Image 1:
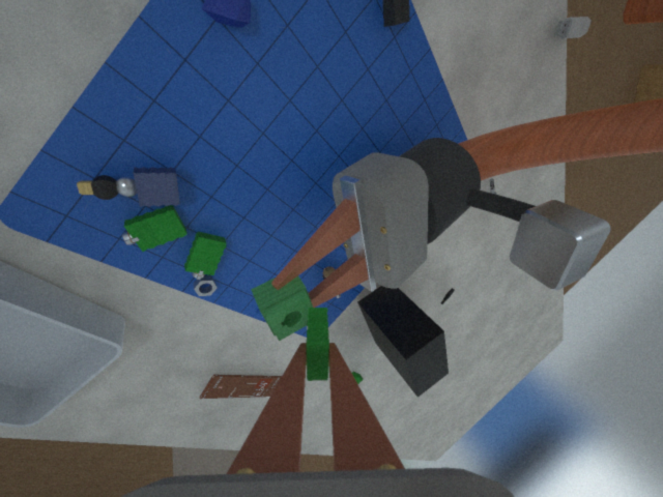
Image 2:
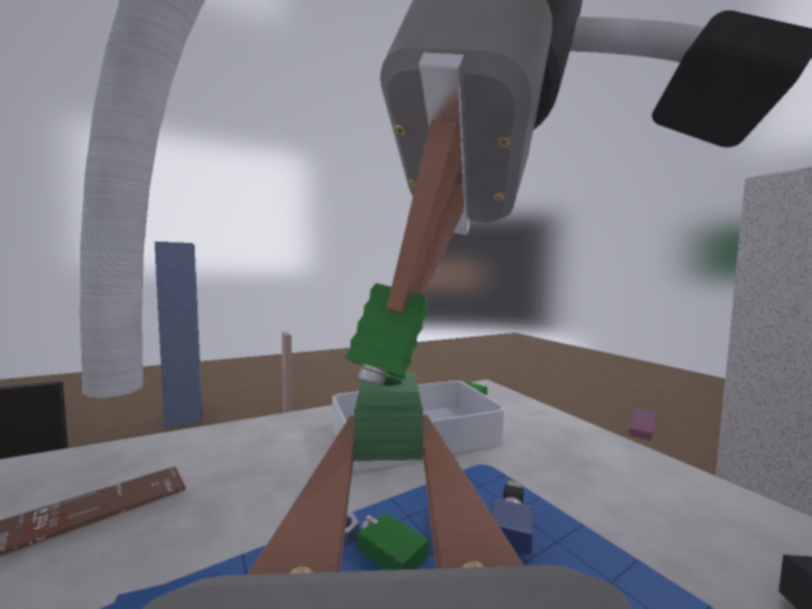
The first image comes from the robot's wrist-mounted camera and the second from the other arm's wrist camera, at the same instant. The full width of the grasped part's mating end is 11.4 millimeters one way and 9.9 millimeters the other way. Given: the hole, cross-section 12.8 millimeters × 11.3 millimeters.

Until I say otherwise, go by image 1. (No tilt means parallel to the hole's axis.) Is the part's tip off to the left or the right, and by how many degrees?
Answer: The right, 18.3°

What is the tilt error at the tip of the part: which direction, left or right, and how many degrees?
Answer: Right, 18.3°

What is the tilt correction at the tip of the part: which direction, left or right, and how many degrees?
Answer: Left, 18.3°

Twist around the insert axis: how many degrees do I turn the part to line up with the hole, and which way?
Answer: 17.7°, counterclockwise

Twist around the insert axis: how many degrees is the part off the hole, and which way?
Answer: 17.7°, clockwise

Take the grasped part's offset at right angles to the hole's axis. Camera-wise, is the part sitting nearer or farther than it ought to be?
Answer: farther

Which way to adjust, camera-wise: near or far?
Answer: Near.

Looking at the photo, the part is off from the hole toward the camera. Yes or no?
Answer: No

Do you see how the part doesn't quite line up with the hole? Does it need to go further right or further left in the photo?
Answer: It needs to go further left.

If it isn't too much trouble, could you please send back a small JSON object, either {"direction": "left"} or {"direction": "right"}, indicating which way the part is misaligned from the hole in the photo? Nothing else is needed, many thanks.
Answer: {"direction": "right"}

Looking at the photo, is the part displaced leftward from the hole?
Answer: No

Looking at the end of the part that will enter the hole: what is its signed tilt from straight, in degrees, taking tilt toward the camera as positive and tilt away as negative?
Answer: -22.2°

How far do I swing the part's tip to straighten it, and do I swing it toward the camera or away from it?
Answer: 22.2°, toward the camera

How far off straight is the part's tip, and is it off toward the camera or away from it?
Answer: 22.2°, away from the camera
